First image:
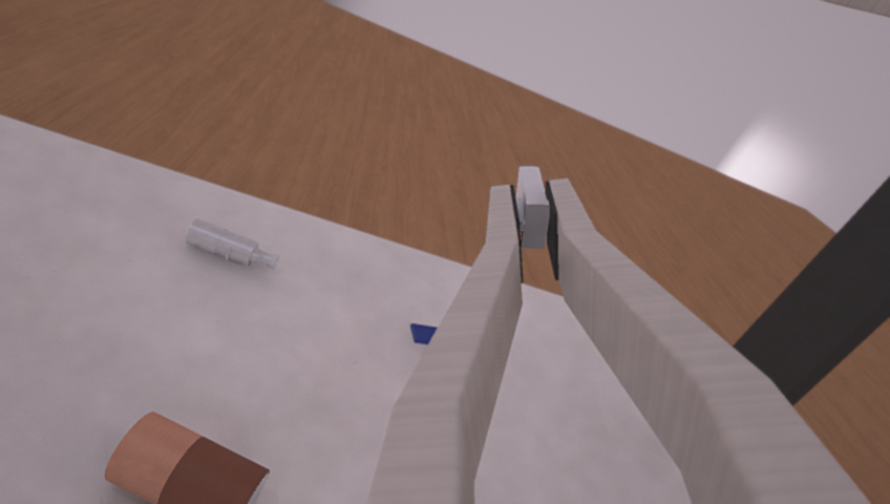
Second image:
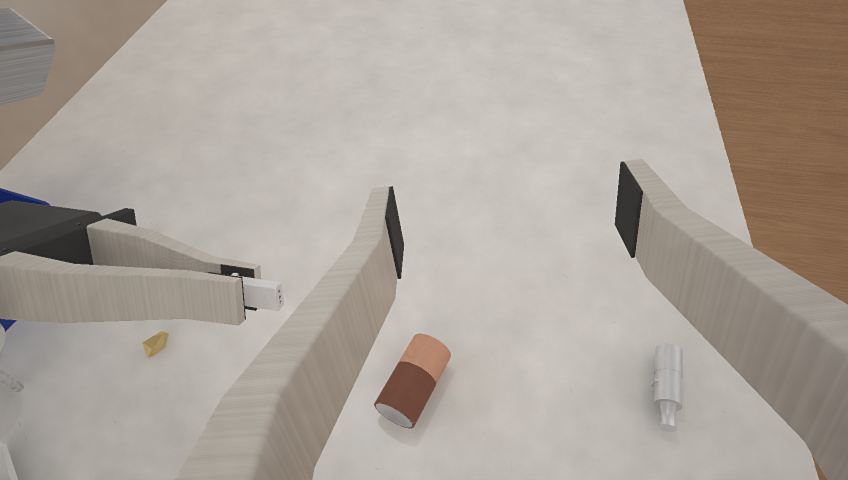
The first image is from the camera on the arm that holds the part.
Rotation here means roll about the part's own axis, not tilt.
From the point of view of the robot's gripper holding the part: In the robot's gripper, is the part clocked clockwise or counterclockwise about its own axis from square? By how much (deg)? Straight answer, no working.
9° clockwise

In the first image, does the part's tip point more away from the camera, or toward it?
Away
